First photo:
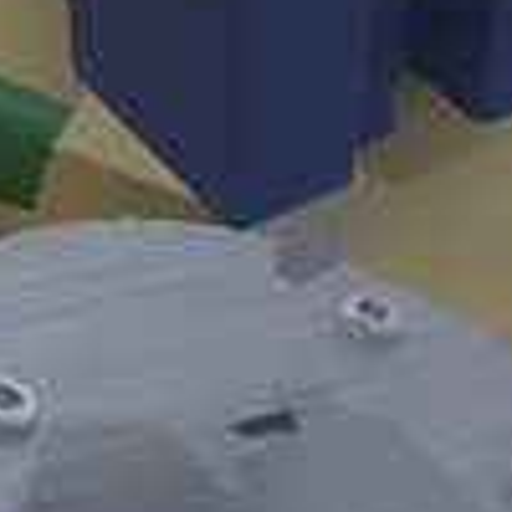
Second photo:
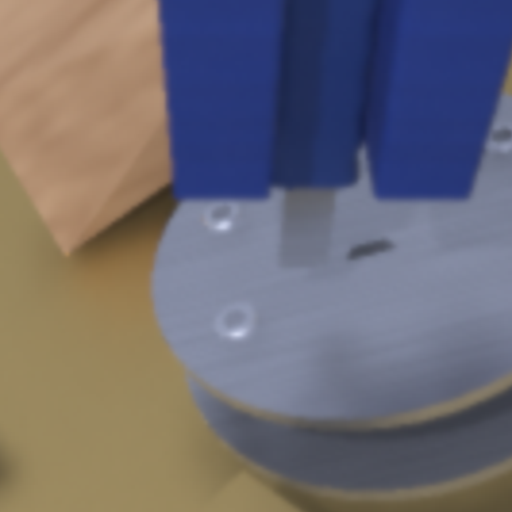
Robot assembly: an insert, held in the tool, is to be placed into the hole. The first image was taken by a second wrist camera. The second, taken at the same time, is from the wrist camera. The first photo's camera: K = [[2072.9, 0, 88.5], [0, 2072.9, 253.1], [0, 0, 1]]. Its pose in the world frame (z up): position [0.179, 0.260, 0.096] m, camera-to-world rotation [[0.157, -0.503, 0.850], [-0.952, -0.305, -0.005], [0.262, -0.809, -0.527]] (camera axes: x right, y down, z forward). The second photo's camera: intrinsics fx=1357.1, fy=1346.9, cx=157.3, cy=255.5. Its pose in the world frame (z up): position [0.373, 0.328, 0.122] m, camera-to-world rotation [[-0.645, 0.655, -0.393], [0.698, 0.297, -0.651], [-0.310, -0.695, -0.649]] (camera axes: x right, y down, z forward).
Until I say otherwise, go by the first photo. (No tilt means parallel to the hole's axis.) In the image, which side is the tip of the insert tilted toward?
Right
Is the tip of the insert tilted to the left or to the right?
The tip is tilted to the right.
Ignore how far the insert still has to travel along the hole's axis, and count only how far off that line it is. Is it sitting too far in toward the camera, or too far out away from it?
Too far out away from it
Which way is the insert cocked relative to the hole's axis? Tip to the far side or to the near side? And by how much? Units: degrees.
far side, 14°
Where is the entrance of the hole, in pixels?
(268, 426)
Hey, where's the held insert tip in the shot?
(312, 268)
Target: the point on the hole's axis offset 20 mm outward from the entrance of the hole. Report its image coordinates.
(365, 185)
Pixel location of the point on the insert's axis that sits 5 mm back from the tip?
(317, 215)
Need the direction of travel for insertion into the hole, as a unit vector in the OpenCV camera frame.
[-0.26, 0.81, 0.53]
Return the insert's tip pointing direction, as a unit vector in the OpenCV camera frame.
[0.00, 0.73, 0.68]
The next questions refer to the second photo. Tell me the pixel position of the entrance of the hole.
(369, 248)
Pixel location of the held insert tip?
(301, 261)
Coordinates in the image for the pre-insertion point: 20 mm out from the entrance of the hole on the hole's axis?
(330, 116)
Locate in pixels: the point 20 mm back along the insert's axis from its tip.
(316, 114)
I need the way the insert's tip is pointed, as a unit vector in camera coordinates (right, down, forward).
[0.00, 0.73, 0.68]
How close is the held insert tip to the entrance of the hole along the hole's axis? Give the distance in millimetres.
7.2 mm
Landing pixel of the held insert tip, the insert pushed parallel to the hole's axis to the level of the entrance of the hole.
(317, 306)
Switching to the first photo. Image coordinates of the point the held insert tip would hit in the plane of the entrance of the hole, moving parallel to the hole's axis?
(280, 348)
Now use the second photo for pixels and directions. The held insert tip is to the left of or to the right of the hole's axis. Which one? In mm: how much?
left, 7.6 mm
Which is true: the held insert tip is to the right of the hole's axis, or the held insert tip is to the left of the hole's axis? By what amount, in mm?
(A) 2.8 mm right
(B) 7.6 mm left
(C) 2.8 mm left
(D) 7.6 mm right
B
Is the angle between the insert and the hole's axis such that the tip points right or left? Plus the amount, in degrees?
left, 18°
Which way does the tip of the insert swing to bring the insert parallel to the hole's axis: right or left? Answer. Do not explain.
right
